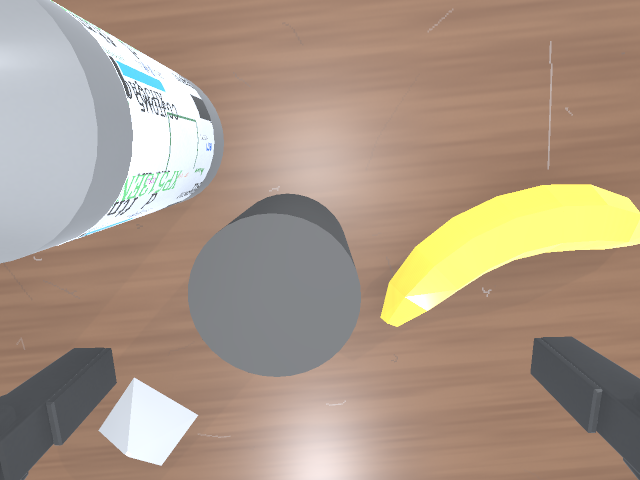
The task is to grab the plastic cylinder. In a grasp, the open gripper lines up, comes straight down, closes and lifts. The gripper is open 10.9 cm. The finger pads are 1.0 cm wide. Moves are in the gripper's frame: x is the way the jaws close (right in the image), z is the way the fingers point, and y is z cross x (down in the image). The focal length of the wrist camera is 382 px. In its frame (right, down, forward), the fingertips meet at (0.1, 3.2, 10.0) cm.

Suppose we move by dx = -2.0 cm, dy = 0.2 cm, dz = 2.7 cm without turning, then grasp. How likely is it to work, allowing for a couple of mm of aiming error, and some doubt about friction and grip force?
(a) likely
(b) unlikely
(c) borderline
c

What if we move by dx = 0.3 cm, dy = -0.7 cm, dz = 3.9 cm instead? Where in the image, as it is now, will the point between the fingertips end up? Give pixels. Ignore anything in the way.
(329, 285)

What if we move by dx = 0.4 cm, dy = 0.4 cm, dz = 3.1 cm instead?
(333, 324)

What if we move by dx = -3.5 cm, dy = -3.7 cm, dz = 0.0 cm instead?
(174, 225)
